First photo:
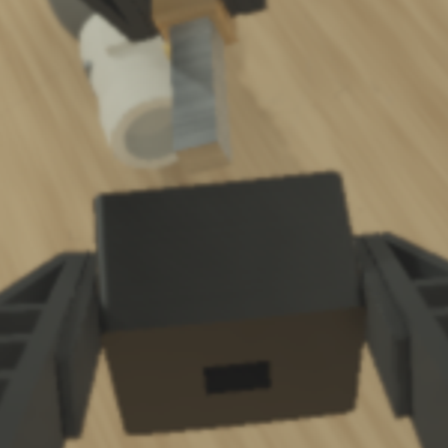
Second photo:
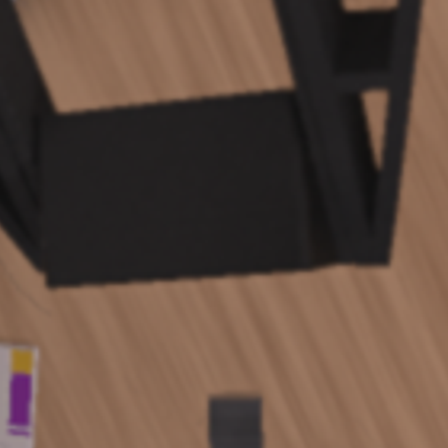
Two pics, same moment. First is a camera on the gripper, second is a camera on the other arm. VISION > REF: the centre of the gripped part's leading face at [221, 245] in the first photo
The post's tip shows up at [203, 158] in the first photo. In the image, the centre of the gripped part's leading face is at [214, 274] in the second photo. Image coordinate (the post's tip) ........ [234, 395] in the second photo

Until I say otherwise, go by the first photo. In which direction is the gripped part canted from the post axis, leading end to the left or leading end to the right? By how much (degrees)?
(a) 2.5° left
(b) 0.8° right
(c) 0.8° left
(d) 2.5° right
a

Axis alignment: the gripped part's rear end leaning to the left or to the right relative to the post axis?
Right

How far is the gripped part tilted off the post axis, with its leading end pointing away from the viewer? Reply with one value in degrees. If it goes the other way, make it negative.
0.8

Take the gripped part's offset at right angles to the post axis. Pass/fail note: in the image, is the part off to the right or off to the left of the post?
Off to the right

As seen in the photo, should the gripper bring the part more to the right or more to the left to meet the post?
It should bring it more to the left.

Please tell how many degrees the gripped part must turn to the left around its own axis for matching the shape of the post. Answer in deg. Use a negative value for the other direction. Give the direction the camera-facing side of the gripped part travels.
16.8

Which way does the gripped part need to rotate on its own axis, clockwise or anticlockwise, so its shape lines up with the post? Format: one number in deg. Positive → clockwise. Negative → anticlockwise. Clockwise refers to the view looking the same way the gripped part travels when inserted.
-16.8

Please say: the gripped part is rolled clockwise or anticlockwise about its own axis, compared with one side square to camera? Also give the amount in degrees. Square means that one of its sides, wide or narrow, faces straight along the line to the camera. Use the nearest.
1.4° clockwise

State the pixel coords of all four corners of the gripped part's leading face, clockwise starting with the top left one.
[91, 192], [342, 167], [334, 289], [116, 312]

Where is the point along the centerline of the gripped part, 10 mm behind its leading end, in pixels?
[229, 313]

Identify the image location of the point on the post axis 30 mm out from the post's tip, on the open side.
[215, 359]

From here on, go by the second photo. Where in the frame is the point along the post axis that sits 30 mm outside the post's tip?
[226, 135]

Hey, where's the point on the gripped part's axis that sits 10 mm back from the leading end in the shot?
[208, 187]

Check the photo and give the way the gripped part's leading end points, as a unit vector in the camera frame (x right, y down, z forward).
[0.08, 1.00, -0.01]

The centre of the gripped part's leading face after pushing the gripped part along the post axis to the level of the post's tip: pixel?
[218, 395]

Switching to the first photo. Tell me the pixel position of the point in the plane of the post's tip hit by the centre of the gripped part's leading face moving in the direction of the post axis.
[215, 155]
